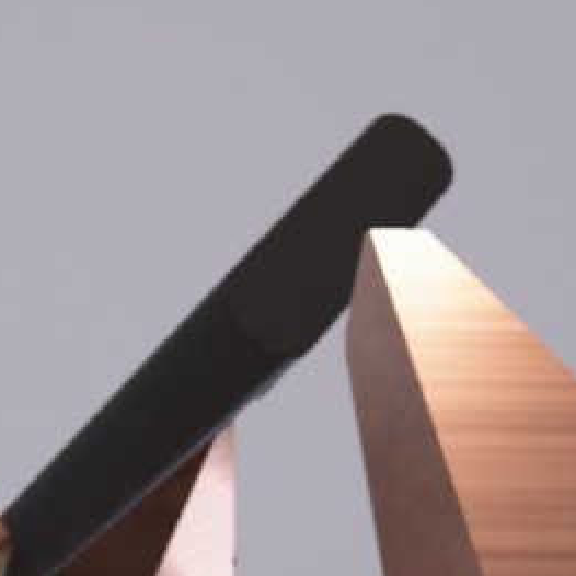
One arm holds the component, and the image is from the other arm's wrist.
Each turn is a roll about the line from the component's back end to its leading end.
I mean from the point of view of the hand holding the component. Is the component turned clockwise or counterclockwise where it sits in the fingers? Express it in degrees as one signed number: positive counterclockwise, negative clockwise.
-17

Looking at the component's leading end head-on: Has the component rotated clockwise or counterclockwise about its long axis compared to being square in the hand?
Counterclockwise
